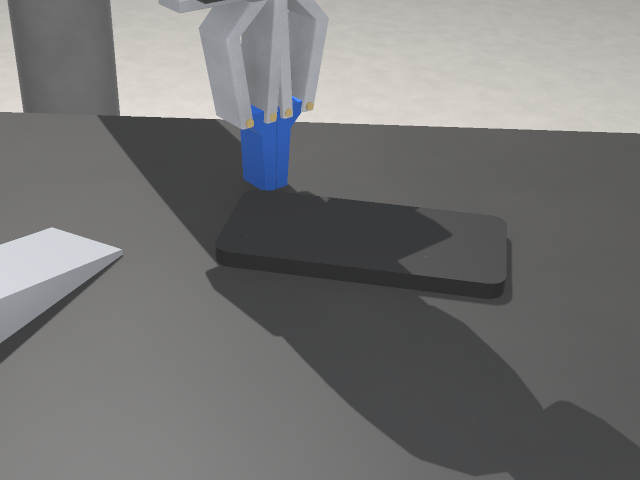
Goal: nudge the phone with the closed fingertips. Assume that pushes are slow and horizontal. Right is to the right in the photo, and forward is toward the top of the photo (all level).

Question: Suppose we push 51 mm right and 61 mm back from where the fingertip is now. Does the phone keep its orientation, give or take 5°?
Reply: No.
